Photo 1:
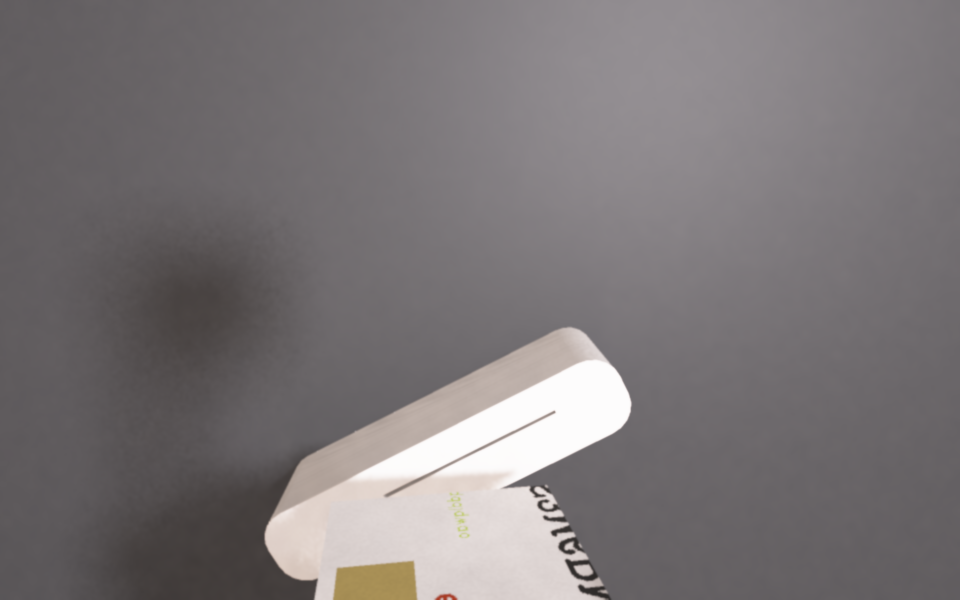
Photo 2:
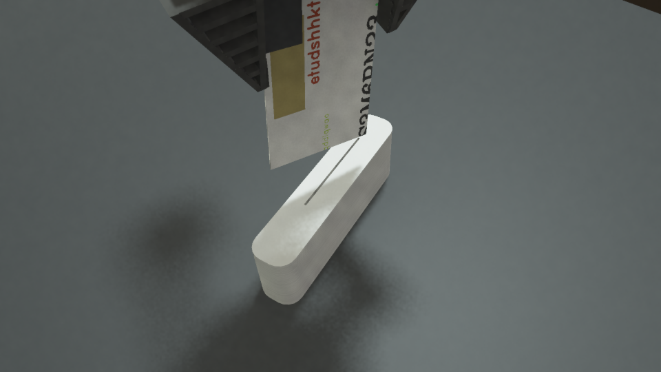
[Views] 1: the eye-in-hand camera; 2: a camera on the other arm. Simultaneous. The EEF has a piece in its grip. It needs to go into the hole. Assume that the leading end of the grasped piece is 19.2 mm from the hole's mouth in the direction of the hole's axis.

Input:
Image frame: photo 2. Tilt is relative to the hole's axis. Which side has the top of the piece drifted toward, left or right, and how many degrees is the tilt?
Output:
Right, 4°

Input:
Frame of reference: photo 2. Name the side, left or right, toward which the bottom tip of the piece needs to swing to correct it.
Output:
right

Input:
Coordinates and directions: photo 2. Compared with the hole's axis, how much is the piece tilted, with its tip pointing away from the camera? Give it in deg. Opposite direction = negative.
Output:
-5

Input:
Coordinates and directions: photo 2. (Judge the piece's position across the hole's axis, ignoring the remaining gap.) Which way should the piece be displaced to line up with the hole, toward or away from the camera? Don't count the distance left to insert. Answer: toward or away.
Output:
away

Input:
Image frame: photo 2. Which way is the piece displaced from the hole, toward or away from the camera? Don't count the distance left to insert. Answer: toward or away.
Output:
toward

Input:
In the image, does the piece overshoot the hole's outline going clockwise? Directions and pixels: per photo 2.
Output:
Yes.

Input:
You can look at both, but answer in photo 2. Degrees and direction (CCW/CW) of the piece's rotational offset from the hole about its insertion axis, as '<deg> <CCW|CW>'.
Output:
27 CW
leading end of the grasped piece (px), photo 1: (441, 494)
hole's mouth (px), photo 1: (469, 454)
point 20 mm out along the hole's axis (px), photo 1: (472, 490)
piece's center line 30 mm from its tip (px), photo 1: (455, 563)
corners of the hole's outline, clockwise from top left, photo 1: (386, 493), (551, 411), (553, 414), (388, 496)
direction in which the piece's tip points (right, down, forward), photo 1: [-0.15, -0.16, 0.97]
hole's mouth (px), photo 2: (333, 169)
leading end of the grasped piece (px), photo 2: (320, 151)
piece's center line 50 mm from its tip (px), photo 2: (321, 61)
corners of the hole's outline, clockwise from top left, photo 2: (357, 138), (359, 139), (307, 203), (305, 203)
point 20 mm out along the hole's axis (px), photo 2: (331, 142)
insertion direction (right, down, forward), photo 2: [0.04, 0.65, 0.76]
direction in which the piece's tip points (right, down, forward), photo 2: [-0.02, 0.72, 0.70]
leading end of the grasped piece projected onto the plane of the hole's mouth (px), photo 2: (322, 177)
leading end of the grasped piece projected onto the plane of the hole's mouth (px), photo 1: (442, 459)
